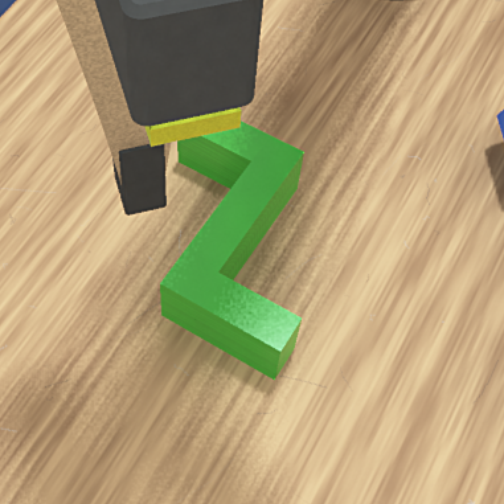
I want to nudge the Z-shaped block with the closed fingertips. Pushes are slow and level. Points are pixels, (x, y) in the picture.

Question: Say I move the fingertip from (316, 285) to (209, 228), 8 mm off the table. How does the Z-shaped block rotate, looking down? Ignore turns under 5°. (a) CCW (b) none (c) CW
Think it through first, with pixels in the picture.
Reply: In the picture, it goes mostly left.
The center of mass is at (233, 232). Projected to the push's height, it's at (233, 241).
The push's line passes through the center of mass.
Pushing left, through the center of mass, slides it with almost no turn.
Answer: b
